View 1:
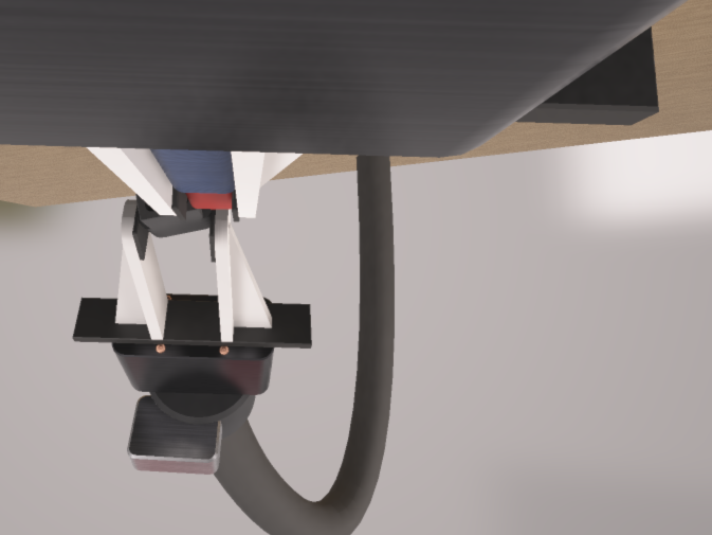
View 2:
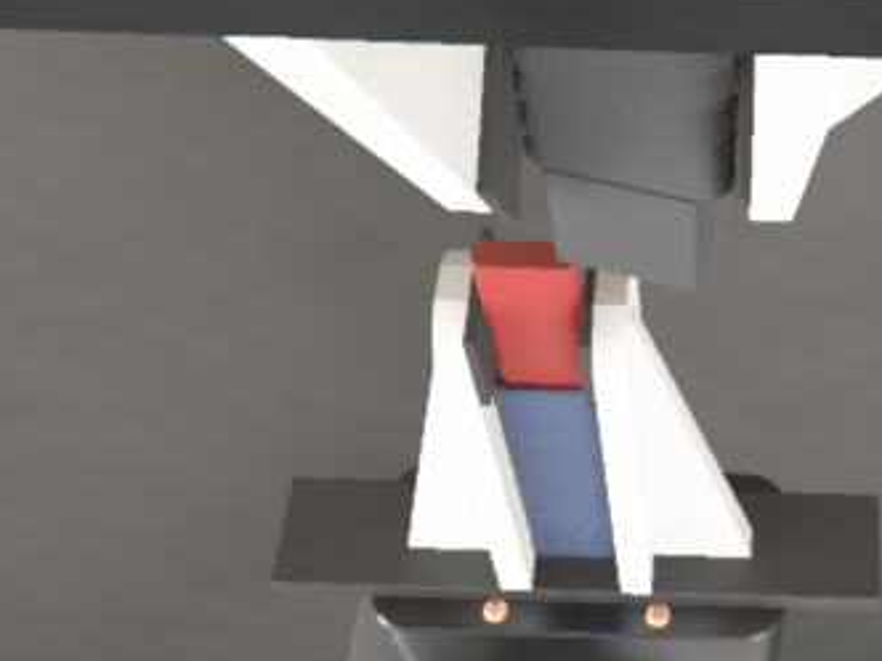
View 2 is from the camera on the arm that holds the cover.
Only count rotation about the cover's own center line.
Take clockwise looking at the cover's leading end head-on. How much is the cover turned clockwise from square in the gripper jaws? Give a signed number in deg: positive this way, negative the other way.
-13
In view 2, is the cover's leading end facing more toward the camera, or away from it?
away
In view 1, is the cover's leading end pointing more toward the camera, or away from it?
toward
